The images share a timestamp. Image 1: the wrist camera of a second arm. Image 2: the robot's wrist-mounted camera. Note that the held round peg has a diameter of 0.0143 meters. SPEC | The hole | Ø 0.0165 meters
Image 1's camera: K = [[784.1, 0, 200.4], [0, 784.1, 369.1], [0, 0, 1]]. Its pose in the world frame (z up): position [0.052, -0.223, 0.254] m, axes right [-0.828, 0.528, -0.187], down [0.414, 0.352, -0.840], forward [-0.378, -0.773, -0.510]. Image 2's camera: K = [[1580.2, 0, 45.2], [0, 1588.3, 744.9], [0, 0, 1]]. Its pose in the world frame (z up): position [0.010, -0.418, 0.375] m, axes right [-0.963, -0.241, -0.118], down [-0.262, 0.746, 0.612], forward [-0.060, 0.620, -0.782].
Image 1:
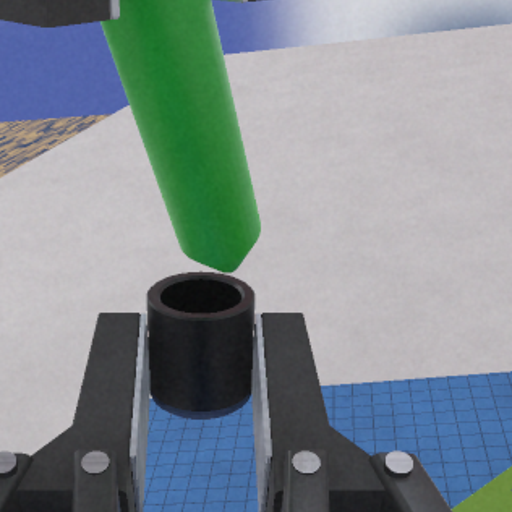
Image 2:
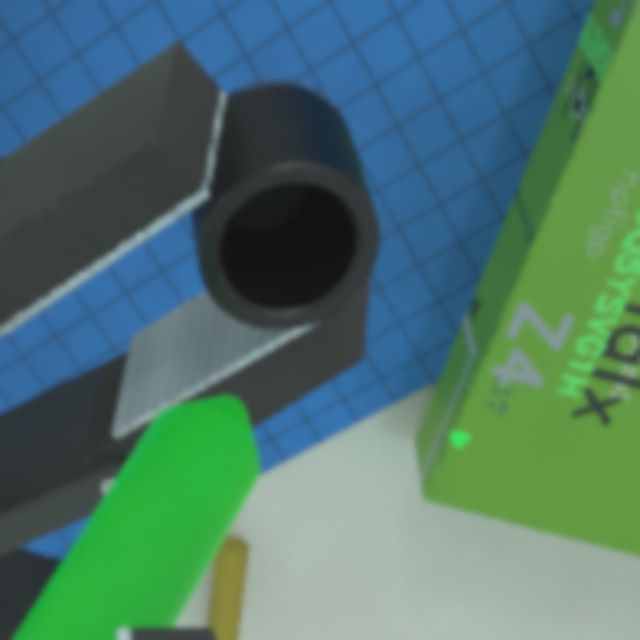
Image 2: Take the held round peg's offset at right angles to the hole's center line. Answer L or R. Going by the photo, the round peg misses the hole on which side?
L

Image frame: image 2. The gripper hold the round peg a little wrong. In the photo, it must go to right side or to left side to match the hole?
Right side
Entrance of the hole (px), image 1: [200, 293]
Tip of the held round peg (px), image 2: [230, 408]
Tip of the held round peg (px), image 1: [228, 265]
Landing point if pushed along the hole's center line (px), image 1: [227, 327]

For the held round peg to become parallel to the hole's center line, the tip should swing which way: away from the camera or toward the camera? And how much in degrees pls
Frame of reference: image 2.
Away, 0.4°
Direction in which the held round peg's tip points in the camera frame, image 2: [0.44, -0.73, 0.53]
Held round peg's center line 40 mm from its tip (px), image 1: [173, 73]
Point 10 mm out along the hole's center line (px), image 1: [200, 247]

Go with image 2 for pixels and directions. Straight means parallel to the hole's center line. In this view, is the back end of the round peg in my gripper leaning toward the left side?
Yes

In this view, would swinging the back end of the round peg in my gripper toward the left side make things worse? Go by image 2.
Yes
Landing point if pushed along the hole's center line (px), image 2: [221, 351]
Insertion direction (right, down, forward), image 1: [0.00, 0.85, 0.52]

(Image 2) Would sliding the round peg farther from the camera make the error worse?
Yes

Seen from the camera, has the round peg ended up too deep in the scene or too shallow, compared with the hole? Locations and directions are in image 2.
Too deep
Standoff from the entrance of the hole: 12.7 mm
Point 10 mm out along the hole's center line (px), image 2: [298, 295]
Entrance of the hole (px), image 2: [288, 251]
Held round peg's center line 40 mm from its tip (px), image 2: [92, 637]
